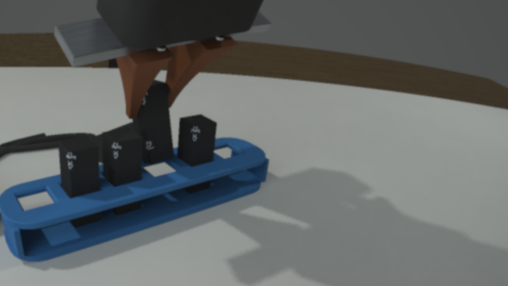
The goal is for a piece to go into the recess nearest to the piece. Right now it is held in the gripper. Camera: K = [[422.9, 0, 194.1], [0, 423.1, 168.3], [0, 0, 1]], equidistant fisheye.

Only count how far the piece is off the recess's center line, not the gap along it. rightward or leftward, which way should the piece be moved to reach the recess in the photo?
rightward
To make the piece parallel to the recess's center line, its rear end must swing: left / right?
Right
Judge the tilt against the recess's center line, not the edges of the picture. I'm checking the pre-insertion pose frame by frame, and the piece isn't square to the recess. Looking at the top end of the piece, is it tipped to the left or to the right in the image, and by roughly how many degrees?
To the left, about 9°
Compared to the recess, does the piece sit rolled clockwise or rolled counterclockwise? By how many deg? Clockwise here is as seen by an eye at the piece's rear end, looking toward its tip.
0°
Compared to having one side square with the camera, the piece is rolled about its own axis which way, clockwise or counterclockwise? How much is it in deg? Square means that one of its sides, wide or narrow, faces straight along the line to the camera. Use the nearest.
28° counterclockwise
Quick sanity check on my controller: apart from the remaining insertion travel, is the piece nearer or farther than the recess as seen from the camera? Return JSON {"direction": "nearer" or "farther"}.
{"direction": "farther"}
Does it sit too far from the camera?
Yes.
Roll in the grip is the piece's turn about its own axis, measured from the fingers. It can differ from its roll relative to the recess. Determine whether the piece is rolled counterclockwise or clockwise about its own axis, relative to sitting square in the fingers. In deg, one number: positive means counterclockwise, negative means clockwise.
0
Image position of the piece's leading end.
[155, 156]
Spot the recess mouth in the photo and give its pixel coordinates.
[160, 166]
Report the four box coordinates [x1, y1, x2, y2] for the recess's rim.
[140, 157, 180, 175]
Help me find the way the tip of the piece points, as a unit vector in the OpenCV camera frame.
[0.08, 0.90, 0.42]
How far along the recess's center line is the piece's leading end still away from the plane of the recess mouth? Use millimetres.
4 mm
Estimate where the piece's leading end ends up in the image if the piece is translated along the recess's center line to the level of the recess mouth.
[155, 161]
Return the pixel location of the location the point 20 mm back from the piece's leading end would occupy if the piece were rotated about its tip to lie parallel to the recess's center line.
[156, 126]
